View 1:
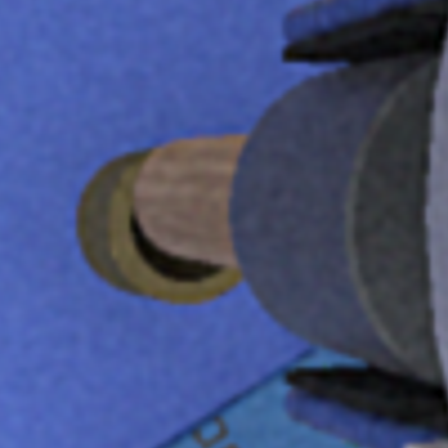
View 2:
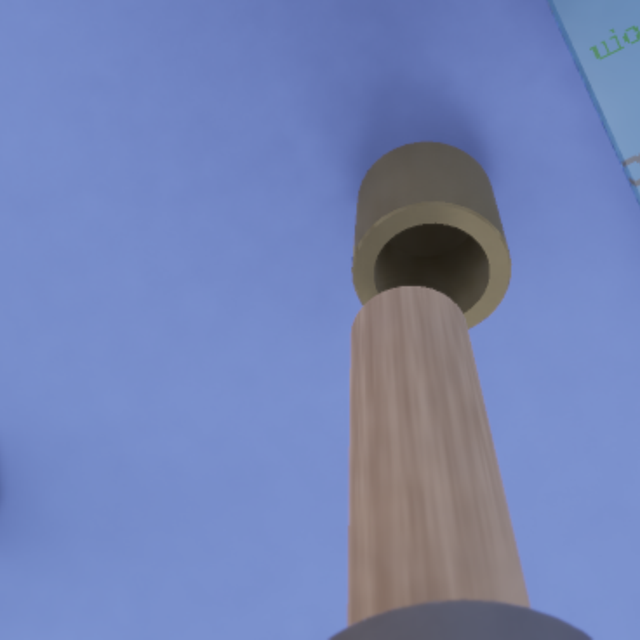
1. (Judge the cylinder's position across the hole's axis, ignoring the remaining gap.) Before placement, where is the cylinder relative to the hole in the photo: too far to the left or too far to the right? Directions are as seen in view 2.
It's too far to the left.
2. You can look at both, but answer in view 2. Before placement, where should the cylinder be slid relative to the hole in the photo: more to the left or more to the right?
It should be slid more to the right.
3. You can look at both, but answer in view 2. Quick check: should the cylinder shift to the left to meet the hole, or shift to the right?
It should shift to the right.
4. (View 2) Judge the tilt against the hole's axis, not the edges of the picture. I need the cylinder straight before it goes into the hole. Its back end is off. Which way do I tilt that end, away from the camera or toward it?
Away from the camera.
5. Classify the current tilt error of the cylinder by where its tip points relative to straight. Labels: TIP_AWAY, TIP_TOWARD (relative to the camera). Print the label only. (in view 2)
TIP_AWAY
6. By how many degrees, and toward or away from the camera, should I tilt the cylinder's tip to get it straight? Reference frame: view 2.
2 degrees, toward the camera.
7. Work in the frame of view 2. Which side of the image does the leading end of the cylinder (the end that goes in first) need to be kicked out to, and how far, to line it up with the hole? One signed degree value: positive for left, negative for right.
-2°
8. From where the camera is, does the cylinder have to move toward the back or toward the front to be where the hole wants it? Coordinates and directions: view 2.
front
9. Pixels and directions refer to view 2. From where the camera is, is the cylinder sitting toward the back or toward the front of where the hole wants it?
back
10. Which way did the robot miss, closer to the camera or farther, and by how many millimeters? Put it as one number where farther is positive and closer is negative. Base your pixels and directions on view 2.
+2.7 mm
